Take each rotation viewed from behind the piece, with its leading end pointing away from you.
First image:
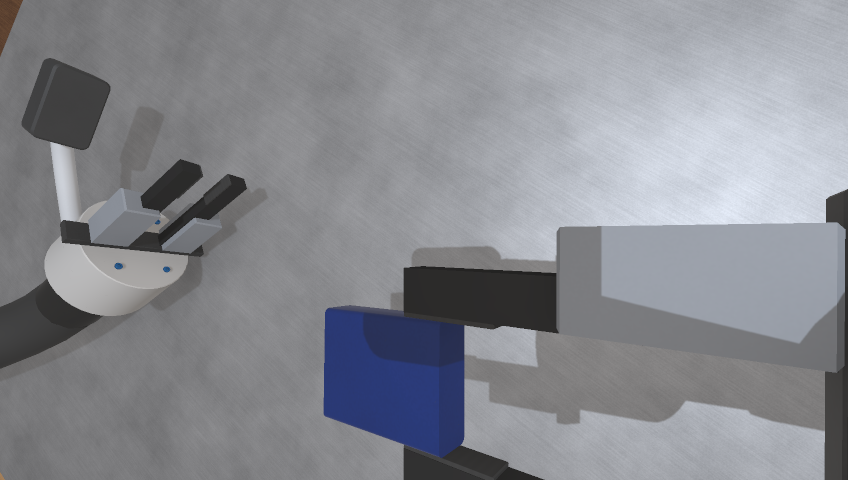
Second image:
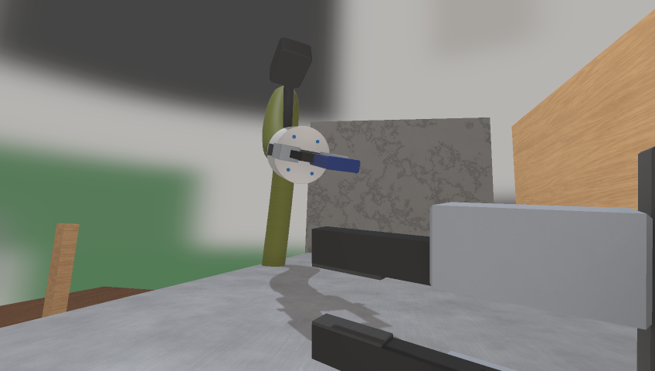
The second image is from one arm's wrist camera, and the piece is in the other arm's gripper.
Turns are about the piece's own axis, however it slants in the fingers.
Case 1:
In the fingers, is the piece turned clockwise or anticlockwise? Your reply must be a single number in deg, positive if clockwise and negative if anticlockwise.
2
